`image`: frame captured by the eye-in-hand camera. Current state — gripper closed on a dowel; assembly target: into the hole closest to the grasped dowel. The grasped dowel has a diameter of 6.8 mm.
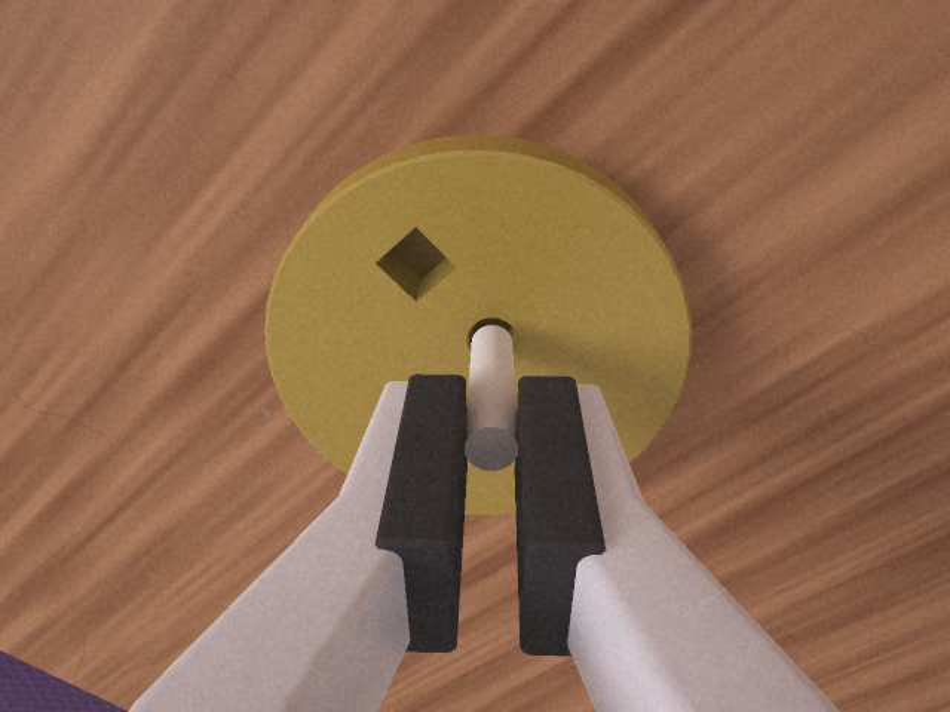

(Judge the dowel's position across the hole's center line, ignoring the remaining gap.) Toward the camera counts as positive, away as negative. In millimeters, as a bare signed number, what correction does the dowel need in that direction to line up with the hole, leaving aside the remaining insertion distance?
-1.5

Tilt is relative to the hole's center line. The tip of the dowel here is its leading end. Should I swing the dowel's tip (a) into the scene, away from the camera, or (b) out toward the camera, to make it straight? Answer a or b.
b

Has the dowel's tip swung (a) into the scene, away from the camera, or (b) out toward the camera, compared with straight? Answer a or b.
a

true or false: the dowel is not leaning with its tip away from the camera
false
